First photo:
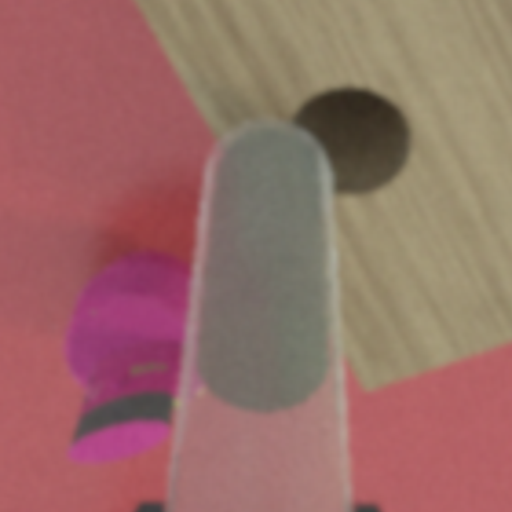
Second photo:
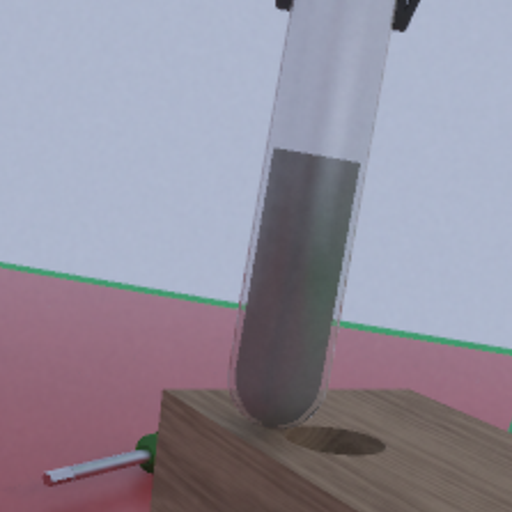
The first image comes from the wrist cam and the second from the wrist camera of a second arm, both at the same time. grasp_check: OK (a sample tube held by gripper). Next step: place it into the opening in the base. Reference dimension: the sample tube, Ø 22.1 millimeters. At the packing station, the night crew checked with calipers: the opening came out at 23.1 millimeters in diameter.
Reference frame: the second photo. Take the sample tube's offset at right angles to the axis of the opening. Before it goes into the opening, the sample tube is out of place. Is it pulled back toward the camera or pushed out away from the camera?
Pulled back
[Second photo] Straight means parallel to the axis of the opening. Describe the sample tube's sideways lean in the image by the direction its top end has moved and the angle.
Right, 2°
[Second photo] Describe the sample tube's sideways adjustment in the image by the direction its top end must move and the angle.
Left, 2°
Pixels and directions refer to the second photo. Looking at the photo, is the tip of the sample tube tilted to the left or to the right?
To the left.
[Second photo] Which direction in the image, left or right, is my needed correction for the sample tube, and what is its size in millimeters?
Right, 14.4 mm
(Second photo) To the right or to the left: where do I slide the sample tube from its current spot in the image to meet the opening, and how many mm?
To the right, 14.4 mm
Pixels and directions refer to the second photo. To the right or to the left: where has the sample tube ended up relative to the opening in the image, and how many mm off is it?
To the left, 14.4 mm
